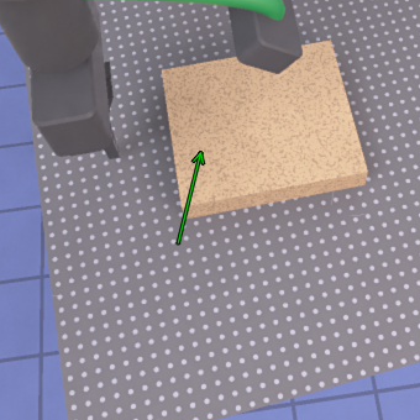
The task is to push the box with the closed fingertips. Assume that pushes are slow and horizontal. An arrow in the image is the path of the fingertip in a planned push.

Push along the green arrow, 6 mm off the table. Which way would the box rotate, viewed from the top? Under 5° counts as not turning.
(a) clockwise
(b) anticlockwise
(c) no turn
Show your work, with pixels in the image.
The push goes from [178, 243] to [200, 152].
In the image, it goes mostly up.
The center of mass is at [261, 126].
The push's line passes left of the center of mass.
Pushing up, left of the center of mass, turns it clockwise.
Answer: a
